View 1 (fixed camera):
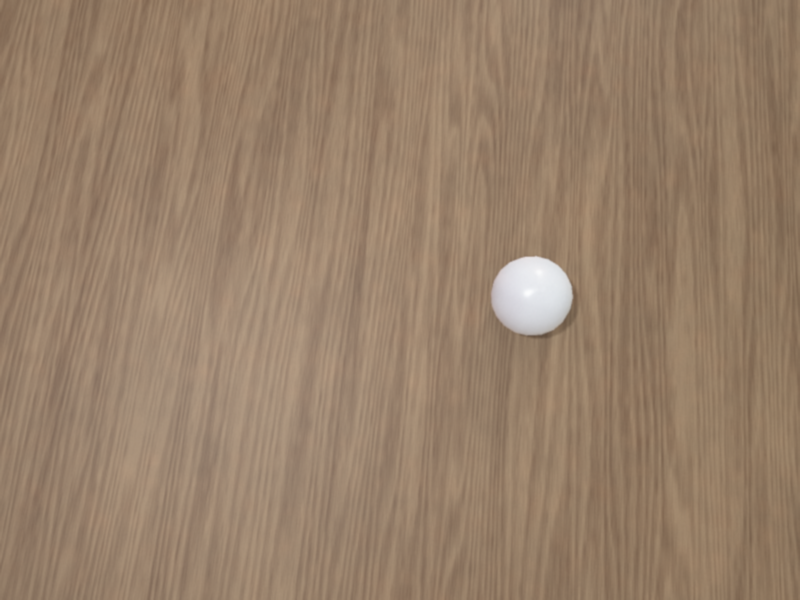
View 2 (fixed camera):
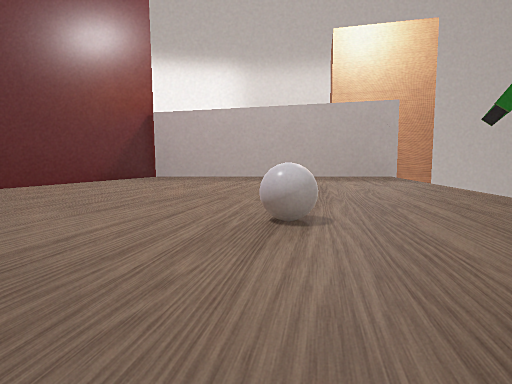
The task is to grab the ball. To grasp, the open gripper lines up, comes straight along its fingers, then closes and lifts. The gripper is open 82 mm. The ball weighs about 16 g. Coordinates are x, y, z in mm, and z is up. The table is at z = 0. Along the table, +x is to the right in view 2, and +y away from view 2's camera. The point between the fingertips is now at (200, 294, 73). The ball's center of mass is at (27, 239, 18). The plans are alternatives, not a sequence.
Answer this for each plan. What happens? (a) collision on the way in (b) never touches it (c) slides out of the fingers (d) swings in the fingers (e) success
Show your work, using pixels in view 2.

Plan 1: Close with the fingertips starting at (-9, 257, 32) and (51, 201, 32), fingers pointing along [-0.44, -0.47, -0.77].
Open fingertips: (233, 170) and (343, 172)
Their height above the table: 32 mm
Way in: clear.
The fingers overlap it by 11 mm from their tips.
They meet a corner or a slope.
That's too steep for friction to hold.
Answer: c

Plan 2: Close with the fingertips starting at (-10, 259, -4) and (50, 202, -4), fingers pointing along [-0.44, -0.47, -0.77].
Open fingertips: (233, 220) and (338, 240)
Their height above the table: -4 mm
Way in: a finger hits the table at (242, 213).
Answer: a

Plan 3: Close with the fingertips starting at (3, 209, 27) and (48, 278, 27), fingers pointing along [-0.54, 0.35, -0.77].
Open fingertips: (249, 181) and (309, 176)
Their height above the table: 27 mm
Way in: clear.
The fingers overlap it by 14 mm from their tips.
Width at the pads: 34 mm
Once gripped, the pads press on it about 15° from head-on.
Weight: about 16 g
Center of mass: (288, 191)
The pads can hold that.
Answer: e

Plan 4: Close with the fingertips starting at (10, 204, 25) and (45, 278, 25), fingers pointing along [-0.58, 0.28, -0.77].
Open fingertips: (261, 186) and (306, 178)
Their height above the table: 25 mm
Way in: clear.
The fingers overlap it by 14 mm from their tips.
Width at the pads: 34 mm
Once gripped, the pads press on it about 15° from head-on.
Weight: about 16 g
Center of mass: (288, 191)
The pads can hold that.
Answer: e

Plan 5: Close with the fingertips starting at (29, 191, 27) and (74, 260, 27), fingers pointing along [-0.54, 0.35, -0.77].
Open fingertips: (303, 183) and (350, 176)
Their height above the table: 27 mm
Way in: clear.
Between the pads: nothing. They close 8 mm short of it.
Answer: b
